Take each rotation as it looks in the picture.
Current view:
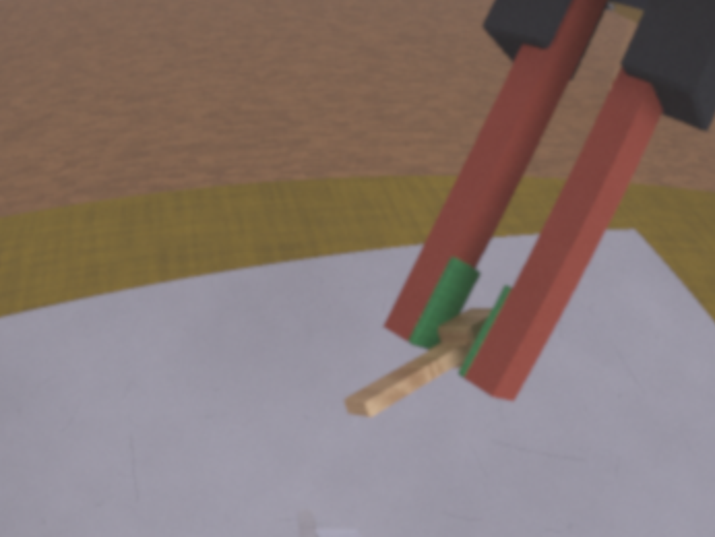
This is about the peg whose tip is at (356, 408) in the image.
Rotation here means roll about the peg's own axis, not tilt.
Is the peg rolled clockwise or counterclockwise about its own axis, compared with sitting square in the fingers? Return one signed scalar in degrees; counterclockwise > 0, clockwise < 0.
29
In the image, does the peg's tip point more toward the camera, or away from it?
Toward
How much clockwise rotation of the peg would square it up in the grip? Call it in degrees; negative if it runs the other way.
29
